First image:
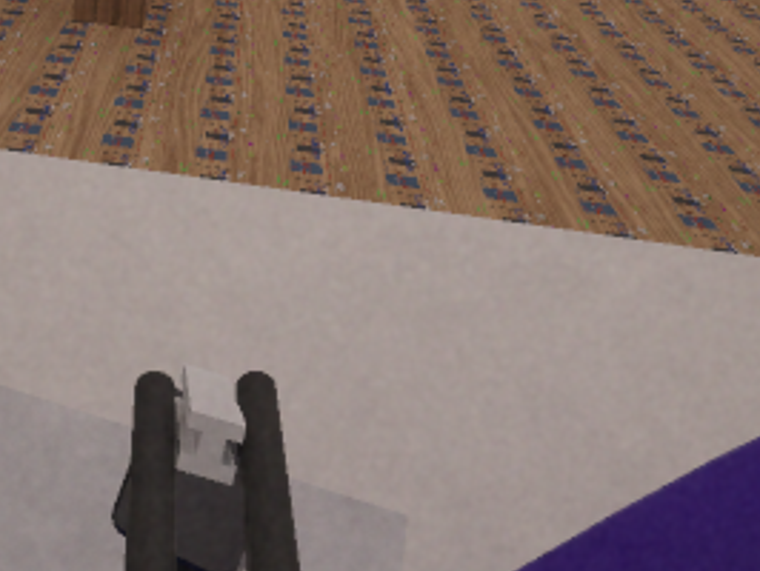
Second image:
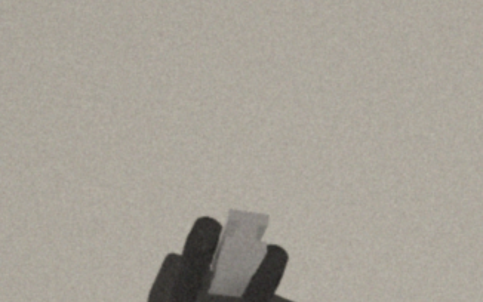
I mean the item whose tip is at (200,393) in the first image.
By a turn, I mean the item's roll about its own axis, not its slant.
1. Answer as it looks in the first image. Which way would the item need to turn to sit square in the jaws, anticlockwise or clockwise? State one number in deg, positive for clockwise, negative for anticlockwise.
-16

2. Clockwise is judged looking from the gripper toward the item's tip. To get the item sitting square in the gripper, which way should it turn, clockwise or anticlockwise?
anticlockwise

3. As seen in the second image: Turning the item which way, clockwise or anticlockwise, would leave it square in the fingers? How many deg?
clockwise, 16°

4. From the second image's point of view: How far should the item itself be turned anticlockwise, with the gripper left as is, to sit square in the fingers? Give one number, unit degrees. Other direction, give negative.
-16
